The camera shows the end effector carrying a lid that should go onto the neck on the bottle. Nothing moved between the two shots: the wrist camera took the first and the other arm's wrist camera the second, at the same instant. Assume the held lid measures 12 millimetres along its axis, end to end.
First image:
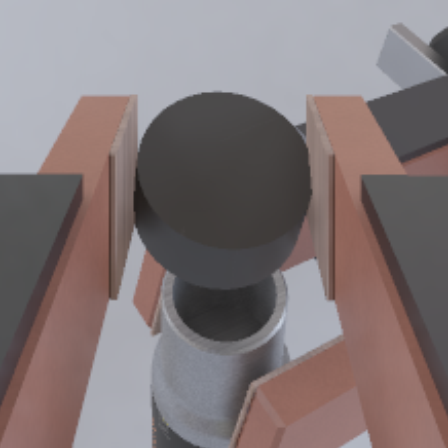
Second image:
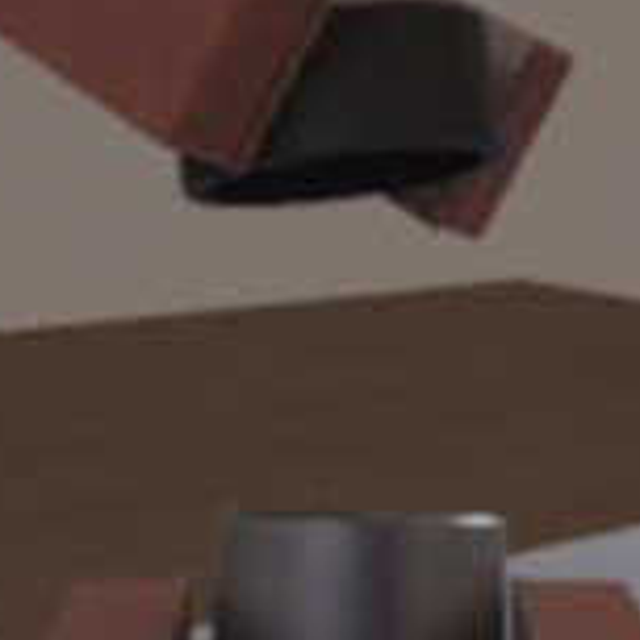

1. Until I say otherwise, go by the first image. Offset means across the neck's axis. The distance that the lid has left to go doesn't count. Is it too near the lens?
Yes
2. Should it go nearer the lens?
No
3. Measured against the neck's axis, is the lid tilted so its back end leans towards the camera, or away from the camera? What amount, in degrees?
Towards, 7°
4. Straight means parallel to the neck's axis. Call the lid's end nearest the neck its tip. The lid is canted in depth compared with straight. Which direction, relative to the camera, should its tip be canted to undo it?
Toward the camera
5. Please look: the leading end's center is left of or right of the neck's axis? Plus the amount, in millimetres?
Left, 2 mm
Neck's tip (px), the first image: [224, 291]
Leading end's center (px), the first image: [217, 206]
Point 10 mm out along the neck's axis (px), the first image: [226, 257]
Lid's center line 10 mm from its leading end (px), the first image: [224, 172]
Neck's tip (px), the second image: [361, 513]
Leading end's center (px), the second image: [344, 177]
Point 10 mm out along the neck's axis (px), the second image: [364, 391]
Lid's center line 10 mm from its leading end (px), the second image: [330, 67]
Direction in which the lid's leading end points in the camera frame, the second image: [0.13, 0.97, -0.20]
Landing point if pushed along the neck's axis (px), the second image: [334, 512]
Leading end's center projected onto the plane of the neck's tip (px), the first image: [213, 311]
